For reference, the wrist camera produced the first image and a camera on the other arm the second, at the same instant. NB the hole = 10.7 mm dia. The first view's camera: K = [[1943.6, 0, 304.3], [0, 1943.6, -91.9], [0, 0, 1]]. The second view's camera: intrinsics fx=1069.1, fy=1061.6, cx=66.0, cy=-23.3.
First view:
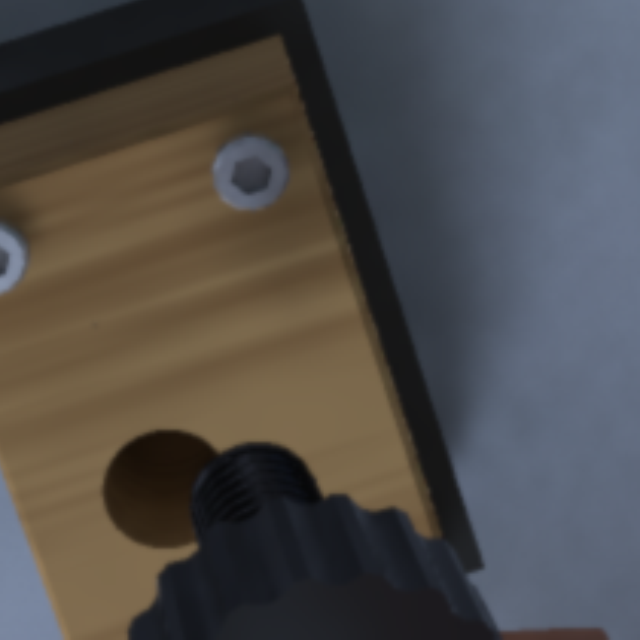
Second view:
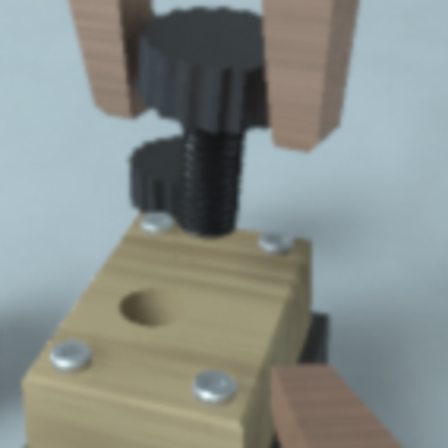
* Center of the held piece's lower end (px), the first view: [253, 499]
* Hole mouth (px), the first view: [167, 489]
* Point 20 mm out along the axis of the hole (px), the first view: [170, 618]
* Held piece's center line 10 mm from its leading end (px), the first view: [274, 567]
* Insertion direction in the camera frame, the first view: [-0.08, -0.18, 0.98]
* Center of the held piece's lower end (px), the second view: [206, 223]
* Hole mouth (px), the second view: [152, 307]
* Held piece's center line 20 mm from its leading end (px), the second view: [215, 110]
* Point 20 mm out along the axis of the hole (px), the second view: [149, 195]
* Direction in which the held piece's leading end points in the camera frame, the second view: [-0.03, 0.94, 0.34]
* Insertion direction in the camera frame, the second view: [0.04, 0.96, 0.28]
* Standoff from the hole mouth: 14.4 mm
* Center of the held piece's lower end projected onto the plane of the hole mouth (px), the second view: [206, 302]
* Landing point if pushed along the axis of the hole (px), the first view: [243, 416]
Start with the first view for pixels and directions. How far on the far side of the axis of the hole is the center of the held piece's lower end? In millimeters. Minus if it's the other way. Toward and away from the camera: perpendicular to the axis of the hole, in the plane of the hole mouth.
-5.9
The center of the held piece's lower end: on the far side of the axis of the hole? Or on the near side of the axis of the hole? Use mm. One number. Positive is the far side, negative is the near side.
-5.9
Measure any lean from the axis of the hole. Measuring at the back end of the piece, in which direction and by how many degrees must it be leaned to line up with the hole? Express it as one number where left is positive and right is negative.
+6°
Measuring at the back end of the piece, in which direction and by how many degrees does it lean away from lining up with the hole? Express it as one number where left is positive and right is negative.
-6°
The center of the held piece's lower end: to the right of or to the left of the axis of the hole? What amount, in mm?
6.7 mm right
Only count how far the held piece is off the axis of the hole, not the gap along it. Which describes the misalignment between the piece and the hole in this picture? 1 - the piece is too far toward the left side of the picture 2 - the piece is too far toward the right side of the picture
2
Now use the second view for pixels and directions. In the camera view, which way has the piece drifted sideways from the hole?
To the right
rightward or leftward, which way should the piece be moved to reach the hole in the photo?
leftward
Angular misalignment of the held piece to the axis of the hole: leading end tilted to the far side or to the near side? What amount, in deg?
4° to the far side
